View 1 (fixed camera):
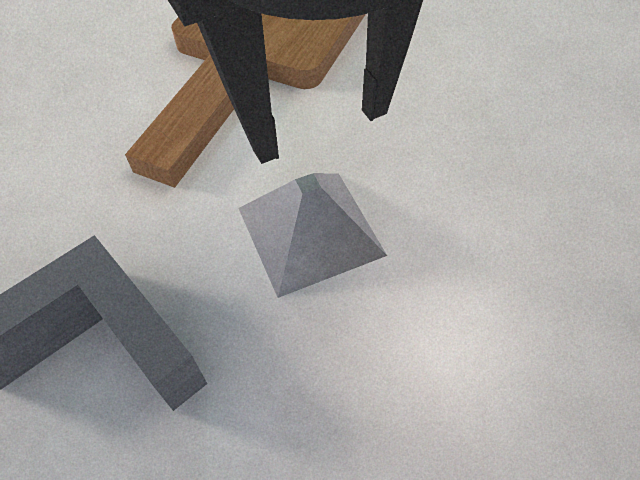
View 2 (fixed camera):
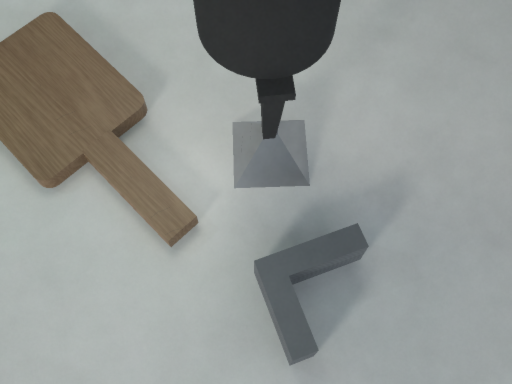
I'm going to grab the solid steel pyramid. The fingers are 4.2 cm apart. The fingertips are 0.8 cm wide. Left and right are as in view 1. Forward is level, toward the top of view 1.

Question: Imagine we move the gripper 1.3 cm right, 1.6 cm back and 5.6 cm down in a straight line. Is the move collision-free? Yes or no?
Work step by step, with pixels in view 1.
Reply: Path of the gripper's tip: (321, 133) to (351, 240)
Height above the table: 5.8 cm to 0.2 cm
After 3.1 cm, a finger hits the solid steel pyramid at (297, 216).
Answer: No
